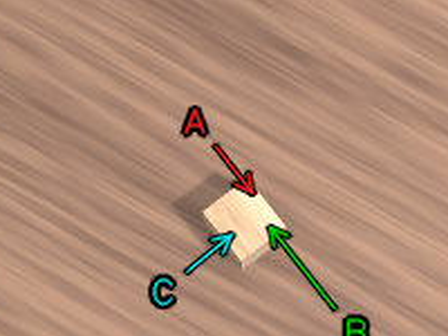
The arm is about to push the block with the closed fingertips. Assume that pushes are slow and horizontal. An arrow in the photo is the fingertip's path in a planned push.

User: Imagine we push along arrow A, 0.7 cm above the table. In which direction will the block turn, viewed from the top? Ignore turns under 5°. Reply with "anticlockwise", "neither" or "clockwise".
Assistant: clockwise

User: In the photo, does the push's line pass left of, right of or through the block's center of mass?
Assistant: Right of it

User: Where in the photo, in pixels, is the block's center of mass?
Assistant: [244, 224]

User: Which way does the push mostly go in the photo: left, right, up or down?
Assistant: down
